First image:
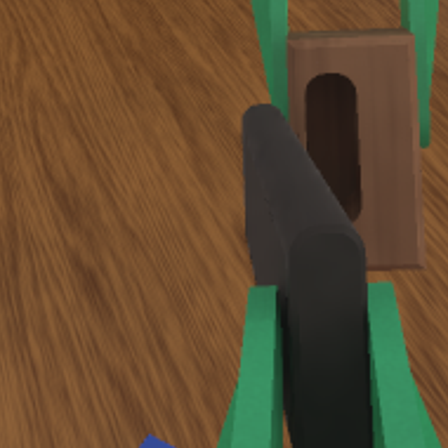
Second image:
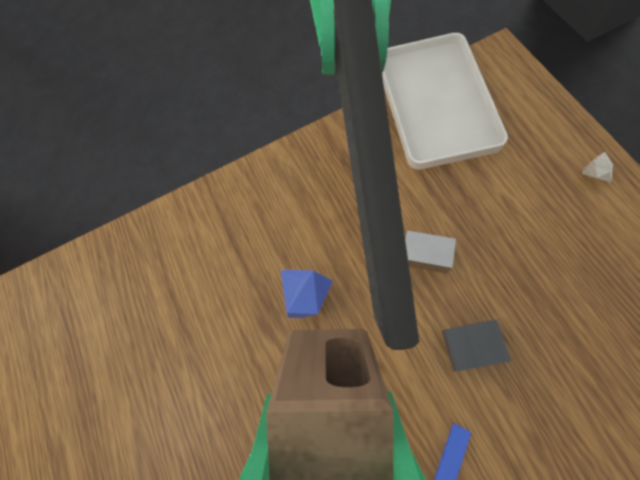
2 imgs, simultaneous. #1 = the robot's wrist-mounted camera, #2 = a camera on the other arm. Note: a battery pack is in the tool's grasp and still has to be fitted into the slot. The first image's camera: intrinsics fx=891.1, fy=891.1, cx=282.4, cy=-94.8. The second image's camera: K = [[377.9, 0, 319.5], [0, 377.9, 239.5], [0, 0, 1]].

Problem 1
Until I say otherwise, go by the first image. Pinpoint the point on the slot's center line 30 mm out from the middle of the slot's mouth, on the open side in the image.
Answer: (337, 180)

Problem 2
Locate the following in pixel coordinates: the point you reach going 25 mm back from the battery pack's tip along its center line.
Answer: (275, 205)

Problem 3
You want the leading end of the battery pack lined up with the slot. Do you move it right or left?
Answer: right

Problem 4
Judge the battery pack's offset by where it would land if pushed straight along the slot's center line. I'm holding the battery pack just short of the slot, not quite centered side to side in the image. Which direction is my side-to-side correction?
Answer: Rightward.

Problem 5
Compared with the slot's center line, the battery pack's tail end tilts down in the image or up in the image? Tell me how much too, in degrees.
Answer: 0 deg

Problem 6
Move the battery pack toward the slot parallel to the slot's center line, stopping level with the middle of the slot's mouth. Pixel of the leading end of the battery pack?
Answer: (266, 169)

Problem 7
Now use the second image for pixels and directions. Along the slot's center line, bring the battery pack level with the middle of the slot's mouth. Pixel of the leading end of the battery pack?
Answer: (394, 352)

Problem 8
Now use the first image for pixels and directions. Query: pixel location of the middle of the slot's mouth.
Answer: (333, 150)

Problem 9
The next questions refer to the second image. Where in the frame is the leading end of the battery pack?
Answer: (394, 329)

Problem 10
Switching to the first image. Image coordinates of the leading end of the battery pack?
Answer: (264, 177)

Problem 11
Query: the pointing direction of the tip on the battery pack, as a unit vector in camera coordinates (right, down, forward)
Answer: [-0.11, 0.06, 0.99]

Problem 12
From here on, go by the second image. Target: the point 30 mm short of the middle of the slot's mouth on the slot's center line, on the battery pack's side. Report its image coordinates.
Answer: (343, 267)

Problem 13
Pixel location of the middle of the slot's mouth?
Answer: (345, 358)

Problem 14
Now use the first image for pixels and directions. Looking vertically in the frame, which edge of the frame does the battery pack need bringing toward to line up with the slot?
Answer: The top edge

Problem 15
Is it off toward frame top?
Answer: No

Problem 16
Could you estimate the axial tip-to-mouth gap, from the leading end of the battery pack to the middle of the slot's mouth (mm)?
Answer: 7.8

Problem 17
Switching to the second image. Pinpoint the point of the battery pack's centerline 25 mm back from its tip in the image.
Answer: (383, 256)
